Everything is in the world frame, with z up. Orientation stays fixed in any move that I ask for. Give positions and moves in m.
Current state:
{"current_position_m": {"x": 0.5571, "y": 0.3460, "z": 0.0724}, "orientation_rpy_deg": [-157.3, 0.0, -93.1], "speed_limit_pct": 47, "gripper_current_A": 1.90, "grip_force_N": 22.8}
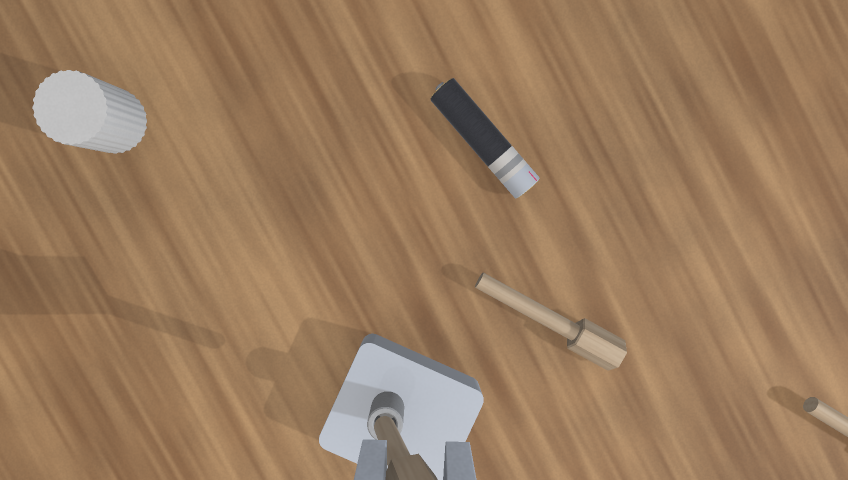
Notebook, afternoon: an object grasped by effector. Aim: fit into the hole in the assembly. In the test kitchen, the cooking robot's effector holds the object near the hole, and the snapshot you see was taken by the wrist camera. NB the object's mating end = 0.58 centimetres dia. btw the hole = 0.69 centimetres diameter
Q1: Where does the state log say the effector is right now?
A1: {"x": 0.5571, "y": 0.3460, "z": 0.0724}
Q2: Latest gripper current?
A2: 1.90 A
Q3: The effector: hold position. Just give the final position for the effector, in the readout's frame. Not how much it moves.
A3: {"x": 0.5571, "y": 0.3460, "z": 0.0724}
